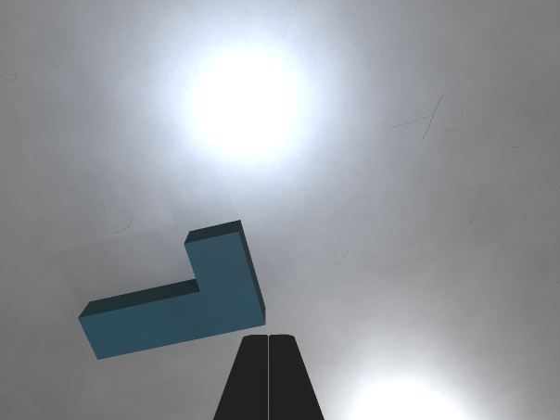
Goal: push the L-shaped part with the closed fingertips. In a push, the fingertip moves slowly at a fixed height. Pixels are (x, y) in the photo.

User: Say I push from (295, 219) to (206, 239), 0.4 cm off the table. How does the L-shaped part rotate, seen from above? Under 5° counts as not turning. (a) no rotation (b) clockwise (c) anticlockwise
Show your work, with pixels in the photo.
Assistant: In the photo, it goes mostly left.
The center of mass is at (185, 300).
The push's line passes above the center of mass.
Pushing left, above the center of mass, turns it counterclockwise.
Answer: c
